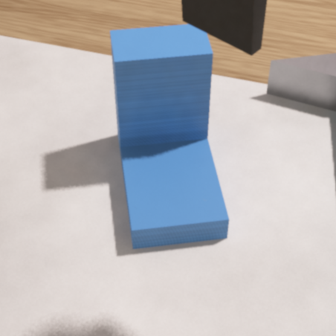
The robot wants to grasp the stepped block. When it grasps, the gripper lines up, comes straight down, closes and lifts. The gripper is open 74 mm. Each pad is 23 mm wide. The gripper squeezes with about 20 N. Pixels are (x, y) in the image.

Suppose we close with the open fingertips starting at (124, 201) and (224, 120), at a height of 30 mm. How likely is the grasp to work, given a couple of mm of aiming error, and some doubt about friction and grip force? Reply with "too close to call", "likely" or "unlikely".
unlikely
